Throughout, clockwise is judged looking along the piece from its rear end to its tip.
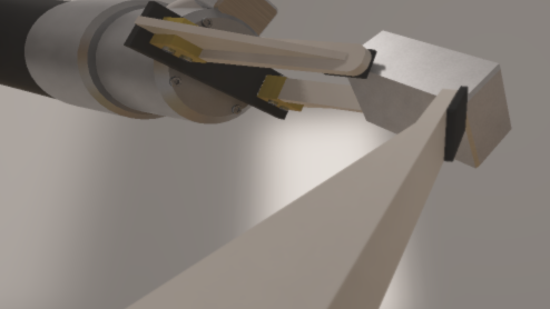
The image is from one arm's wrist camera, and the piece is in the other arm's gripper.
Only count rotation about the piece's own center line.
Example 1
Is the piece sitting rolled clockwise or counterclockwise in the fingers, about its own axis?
Counterclockwise
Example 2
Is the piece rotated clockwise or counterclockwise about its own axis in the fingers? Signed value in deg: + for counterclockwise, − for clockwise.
28
